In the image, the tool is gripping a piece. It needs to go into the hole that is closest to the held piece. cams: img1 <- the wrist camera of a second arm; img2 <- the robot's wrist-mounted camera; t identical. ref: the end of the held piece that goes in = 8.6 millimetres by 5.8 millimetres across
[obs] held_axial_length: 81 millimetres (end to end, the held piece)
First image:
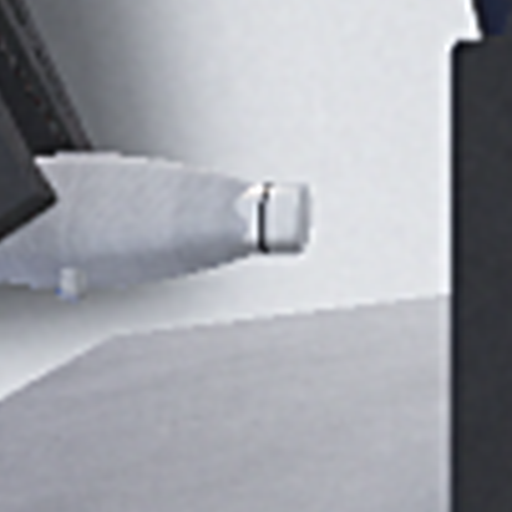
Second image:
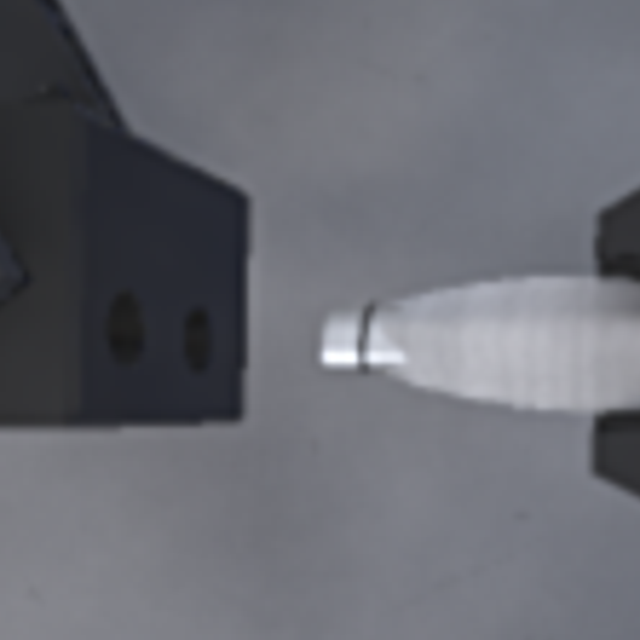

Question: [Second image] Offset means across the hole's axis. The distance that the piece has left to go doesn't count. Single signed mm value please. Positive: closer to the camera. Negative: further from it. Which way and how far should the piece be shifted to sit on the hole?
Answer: 2

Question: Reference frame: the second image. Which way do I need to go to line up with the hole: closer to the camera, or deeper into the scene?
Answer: Closer to the camera.
